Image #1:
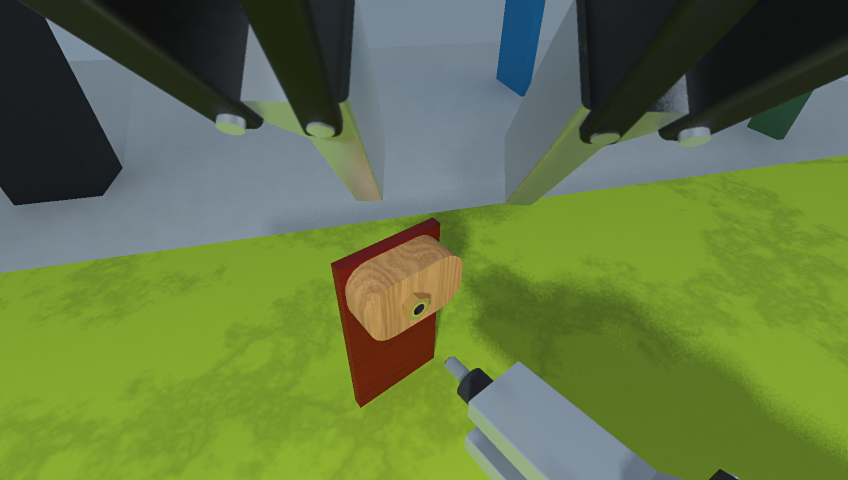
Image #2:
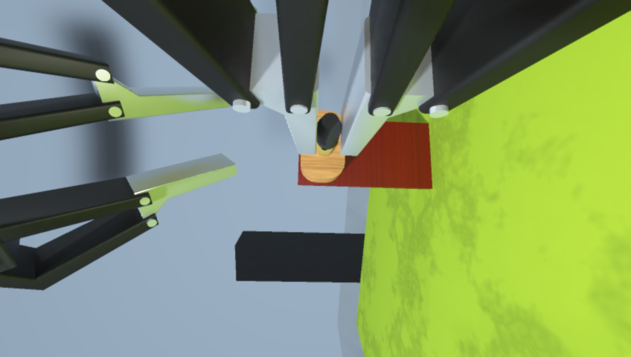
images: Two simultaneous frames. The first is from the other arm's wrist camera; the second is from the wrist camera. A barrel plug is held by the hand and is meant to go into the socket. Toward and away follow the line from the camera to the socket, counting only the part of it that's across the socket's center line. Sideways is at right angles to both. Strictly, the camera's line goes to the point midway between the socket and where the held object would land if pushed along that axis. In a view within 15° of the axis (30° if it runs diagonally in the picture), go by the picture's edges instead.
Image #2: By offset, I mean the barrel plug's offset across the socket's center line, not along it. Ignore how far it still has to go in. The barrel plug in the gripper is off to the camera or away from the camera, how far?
To the camera, 7.7 mm.
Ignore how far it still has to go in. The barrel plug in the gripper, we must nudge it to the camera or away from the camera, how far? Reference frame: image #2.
Away from the camera, 7.7 mm.
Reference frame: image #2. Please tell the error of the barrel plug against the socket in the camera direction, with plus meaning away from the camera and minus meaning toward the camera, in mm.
-7.7 mm
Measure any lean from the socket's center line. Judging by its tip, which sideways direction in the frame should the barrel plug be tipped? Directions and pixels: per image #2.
Left
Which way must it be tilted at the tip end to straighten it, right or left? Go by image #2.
left
